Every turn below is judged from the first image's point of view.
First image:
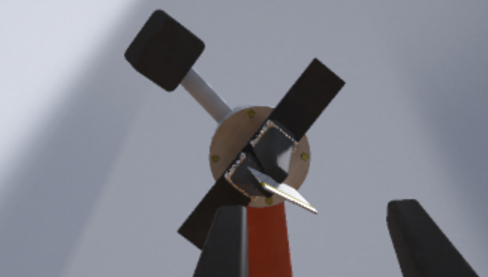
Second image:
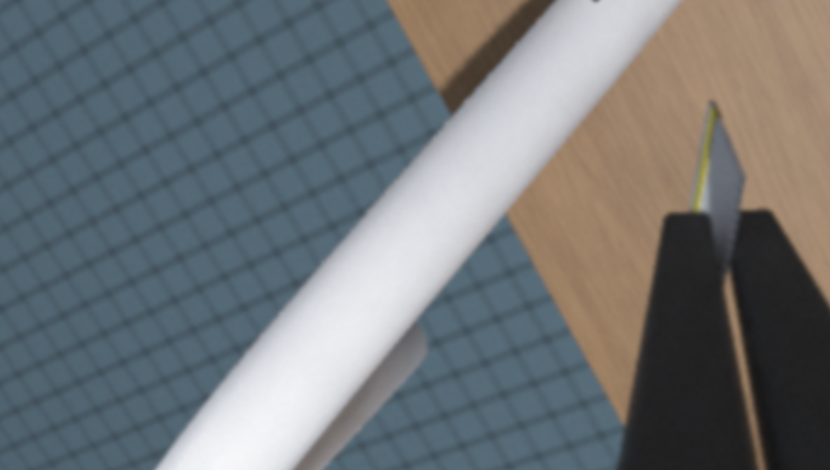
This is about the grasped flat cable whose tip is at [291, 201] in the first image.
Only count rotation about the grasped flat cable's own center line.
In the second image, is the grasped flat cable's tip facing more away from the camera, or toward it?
away
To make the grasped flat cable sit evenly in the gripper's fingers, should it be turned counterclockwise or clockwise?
clockwise
